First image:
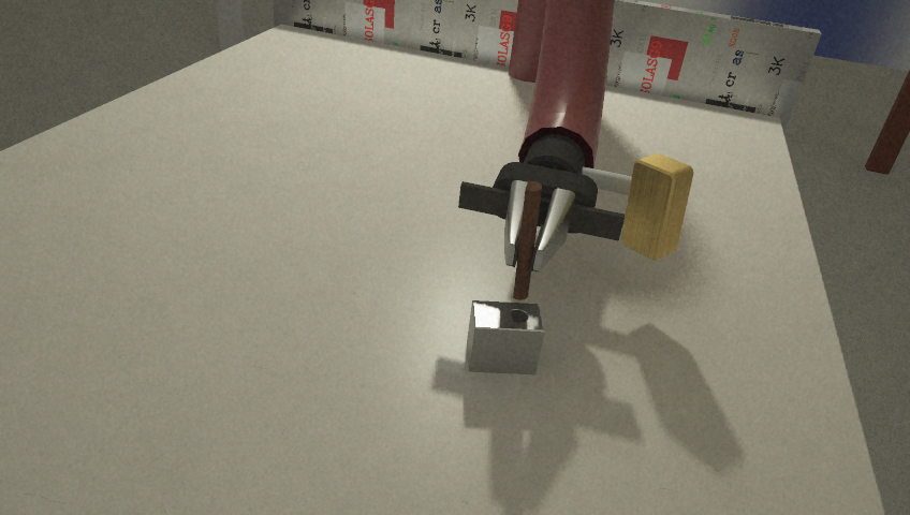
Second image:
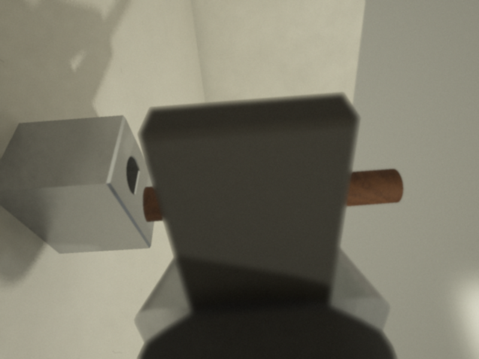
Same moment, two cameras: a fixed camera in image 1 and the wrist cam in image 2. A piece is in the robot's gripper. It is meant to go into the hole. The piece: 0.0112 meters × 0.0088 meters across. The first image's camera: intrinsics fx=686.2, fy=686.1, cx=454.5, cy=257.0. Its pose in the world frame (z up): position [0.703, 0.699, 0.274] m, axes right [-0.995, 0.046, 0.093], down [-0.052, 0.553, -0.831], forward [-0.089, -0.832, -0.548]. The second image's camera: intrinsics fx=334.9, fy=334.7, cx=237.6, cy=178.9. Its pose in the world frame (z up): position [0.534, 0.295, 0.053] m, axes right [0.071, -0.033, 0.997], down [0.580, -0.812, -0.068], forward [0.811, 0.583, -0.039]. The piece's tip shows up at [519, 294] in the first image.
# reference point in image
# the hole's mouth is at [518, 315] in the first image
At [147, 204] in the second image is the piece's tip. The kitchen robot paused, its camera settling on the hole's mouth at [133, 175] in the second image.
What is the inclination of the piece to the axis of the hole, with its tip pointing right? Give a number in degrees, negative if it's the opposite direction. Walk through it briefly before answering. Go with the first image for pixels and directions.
Tip at [519, 294]
50 mm back along its center line: [527, 229]
If it were straight, that would be at [531, 227]
The difference has a component of 3.9 px left
At about 1.69 px/mm, that's 3.9 / 1.69 = 2.3 mm
Its tail end leans asin(2.3 / 50) = 3° that way, so its tip points right
=> 3
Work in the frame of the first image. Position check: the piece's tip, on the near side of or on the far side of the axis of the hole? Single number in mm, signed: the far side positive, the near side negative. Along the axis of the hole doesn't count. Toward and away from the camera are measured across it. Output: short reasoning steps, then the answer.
The first image: tip at [519, 294], hole at [518, 315]
The second image: tip at [147, 204], hole at [133, 175]
Let g be the gap along the axis, d the offset away from the first image's camera, and s the offset to the right in the first image
s ≈ -1.6 mm
In the first image it looks 13.4 mm out along the axis: 0.8 g + 0.61 d = 13.4
In the second image it looks 3.4 mm out along the axis: 0.94 g - 0.26 d - 0.21 s = 3.4
Solving: g = 6.9 mm, d = 13.0 mm
=> 13.0
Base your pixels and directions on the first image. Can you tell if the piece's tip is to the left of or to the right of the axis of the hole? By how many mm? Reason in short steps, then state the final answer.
Tip at [519, 294], hole at [518, 315]
Gap along the axis ≈ 6.8 mm
Pushed straight in, it lands at [517, 303]
Its miss has a component of 2.5 px left
Scale that way ≈ 1.59 px/mm
Offset = 2.5 / 1.59 = 1.6 mm
=> Left, 1.6 mm
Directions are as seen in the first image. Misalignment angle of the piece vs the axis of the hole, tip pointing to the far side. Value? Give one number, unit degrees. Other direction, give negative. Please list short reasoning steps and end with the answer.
If it were straight, the piece would be seen about 54° from end-on
It's seen about 51° from end-on
Its tail end leans 54 - 51 = 3° to the near side, so its tip points to the far side
=> 3
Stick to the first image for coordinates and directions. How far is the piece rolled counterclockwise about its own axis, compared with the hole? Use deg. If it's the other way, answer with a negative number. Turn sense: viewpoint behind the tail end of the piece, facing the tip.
-16
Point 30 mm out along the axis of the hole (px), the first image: [525, 276]
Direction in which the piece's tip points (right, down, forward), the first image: [-0.04, 0.80, 0.59]
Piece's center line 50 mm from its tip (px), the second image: [304, 192]
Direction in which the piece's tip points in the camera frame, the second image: [-1.00, 0.07, -0.04]
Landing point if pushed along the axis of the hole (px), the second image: [125, 206]
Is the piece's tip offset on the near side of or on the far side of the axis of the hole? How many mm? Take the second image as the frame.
Near side, 8.8 mm
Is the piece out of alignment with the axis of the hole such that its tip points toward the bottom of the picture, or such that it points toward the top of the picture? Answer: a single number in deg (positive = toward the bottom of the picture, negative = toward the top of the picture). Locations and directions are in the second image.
0
